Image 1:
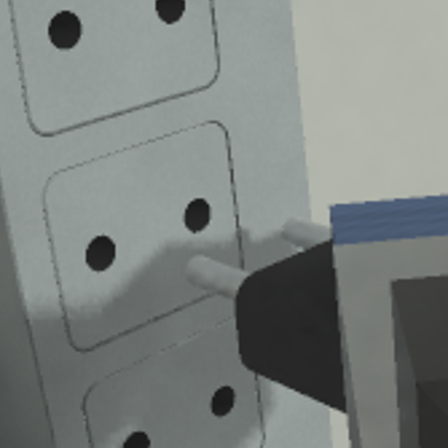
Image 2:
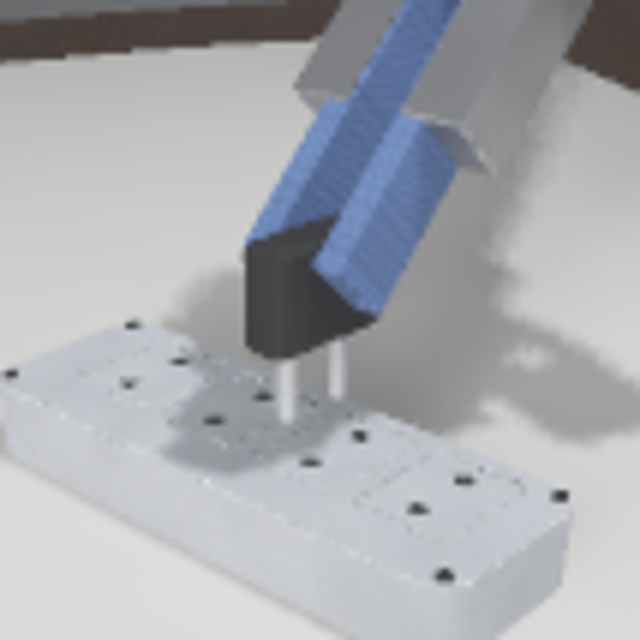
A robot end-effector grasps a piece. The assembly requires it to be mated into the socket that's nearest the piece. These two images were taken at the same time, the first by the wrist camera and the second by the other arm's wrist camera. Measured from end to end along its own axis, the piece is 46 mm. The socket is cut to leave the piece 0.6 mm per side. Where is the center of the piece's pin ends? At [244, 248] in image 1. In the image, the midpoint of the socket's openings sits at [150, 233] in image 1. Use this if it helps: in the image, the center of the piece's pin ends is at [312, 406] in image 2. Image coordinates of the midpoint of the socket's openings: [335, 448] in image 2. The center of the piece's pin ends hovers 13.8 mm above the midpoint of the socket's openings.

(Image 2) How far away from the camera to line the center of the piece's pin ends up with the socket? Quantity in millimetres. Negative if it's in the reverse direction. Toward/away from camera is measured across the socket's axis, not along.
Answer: +4

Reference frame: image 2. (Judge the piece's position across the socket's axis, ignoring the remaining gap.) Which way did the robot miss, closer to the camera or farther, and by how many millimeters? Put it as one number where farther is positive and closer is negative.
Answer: -4 mm

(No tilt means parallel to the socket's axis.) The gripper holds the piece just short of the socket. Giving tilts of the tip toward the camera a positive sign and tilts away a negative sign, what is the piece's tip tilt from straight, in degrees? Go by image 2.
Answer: +2°

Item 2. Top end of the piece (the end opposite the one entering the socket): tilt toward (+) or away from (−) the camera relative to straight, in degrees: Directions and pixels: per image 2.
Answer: -2°

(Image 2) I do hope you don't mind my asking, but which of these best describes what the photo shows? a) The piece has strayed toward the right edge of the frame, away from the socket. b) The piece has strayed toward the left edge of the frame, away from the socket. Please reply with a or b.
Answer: b

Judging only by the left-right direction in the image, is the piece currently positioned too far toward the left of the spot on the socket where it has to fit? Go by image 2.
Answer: Yes
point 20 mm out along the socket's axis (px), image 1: [236, 259]
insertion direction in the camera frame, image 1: [-0.70, -0.23, 0.68]
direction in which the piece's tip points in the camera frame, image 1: [-0.69, -0.26, 0.68]
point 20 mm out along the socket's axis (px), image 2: [337, 377]
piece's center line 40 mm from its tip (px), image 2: [314, 253]
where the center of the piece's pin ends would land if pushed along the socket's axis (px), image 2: [312, 455]
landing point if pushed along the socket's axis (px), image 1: [186, 232]
